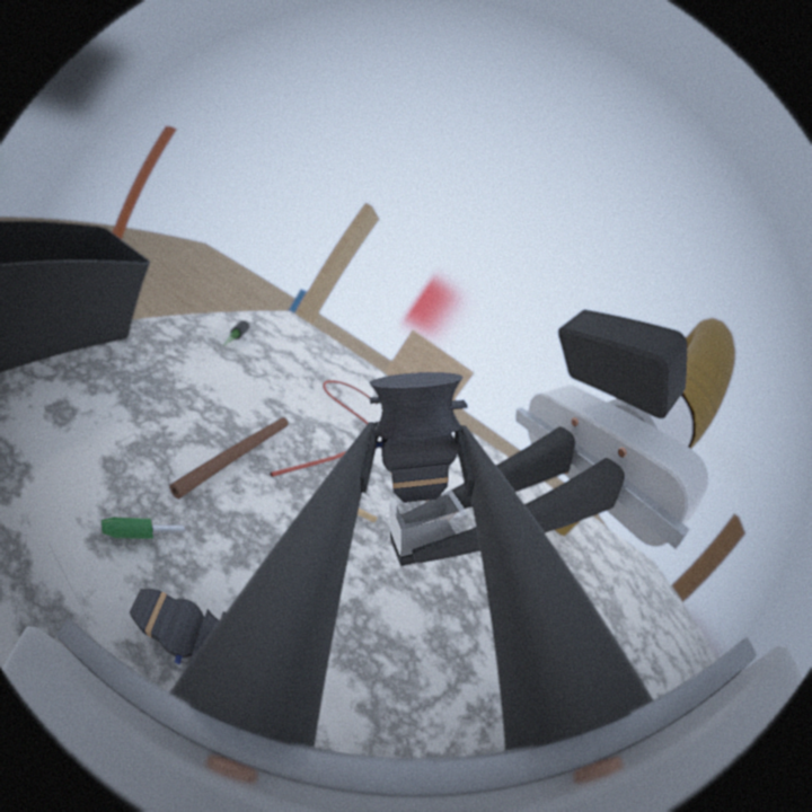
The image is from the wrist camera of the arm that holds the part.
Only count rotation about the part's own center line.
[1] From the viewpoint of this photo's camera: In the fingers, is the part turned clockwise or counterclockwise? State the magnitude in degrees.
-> counterclockwise, 8 deg
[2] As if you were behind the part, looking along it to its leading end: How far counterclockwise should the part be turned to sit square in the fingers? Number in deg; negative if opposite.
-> -8
